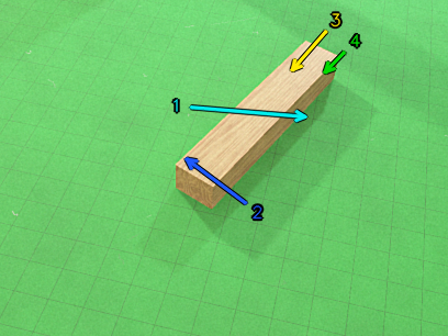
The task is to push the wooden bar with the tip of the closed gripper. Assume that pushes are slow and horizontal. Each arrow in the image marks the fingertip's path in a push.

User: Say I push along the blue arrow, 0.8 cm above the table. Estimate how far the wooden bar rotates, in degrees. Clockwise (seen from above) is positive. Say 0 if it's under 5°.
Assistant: 24
